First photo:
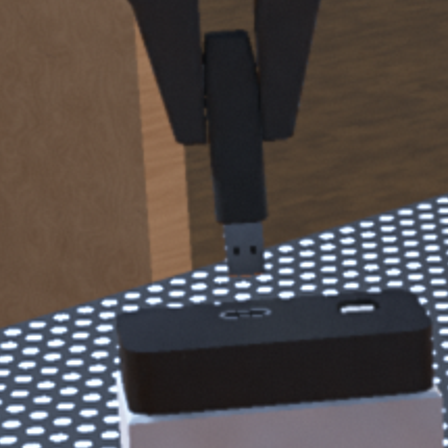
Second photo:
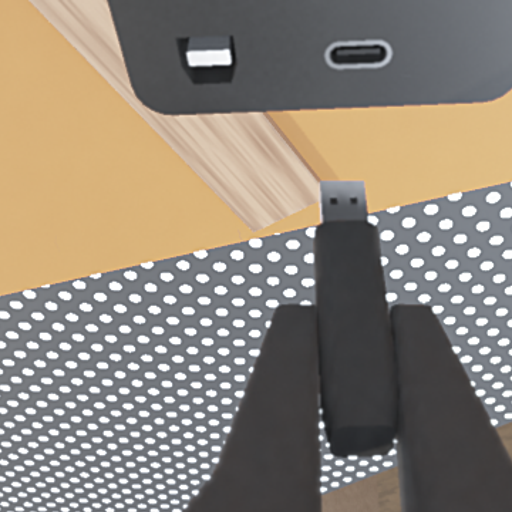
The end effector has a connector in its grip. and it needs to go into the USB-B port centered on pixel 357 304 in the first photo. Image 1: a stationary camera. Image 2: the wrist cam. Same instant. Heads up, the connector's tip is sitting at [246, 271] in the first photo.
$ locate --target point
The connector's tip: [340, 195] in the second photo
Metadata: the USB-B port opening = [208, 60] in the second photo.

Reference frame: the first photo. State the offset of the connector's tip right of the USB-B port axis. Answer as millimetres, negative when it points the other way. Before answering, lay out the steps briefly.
Tip at [246, 271], USB-B port at [357, 304]
Gap along the axis ≈ 1.4 mm
Pushed straight in, it lands at [246, 277]
Its miss has a component of 109.1 px left
Scale that way ≈ 4.78 px/mm
Offset = 109.1 / 4.78 = 22.8 mm
Answer: -22.8
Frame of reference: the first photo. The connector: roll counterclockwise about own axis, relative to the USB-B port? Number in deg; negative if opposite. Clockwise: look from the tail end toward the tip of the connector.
-4
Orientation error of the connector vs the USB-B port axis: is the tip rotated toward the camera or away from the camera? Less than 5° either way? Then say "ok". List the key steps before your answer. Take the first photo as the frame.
Tip at [246, 271]
50 mm back along its center line: [227, 41]
If it were straight, that would be at [232, 41]
The difference has a component of 0.6 px toward the camera
At about 0.95 px/mm, that's 0.6 / 0.95 = 0.6 mm
Its tail end leans asin(0.6 / 50) = 1° that way, so its tip points away from the camera
Answer: ok
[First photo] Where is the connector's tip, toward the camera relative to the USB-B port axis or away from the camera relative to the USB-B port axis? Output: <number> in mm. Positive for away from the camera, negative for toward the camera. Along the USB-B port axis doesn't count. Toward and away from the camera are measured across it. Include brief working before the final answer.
The first photo: tip at [246, 271], USB-B port at [357, 304]
The second photo: tip at [340, 195], USB-B port at [208, 60]
Let g be the gap along the axis, d the offset away from the first photo's camera, and s the offset to the right in the first photo
s ≈ -22.8 mm
In the first photo it looks 8.2 mm out along the axis: 0.96 g + 0.28 d + 0.01 s = 8.2
In the second photo it looks 17.9 mm out along the axis: 0.53 g + 0.83 d + 0.15 s = 17.9
Solving: g = 1.6 mm, d = 24.7 mm
Answer: 24.7
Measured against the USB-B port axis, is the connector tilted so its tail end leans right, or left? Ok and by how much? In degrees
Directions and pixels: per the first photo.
1° left
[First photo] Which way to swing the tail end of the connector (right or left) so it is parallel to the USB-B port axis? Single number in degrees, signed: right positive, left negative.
1
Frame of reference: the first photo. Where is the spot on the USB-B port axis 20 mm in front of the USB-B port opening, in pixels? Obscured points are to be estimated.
[353, 211]
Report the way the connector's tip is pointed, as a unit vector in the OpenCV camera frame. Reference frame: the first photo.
[0.03, 0.94, 0.33]
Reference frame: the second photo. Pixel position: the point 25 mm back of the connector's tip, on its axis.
[350, 298]
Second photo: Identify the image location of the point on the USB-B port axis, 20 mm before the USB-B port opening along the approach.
[197, 142]
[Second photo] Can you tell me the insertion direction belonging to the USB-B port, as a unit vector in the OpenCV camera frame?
[-0.02, -0.79, 0.61]
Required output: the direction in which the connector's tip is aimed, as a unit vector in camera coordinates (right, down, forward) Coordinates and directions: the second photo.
[-0.05, -0.79, 0.62]
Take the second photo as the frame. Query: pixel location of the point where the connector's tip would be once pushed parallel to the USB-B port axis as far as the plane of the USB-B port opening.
[340, 190]
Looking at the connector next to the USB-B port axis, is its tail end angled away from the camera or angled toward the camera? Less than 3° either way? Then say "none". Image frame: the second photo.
none
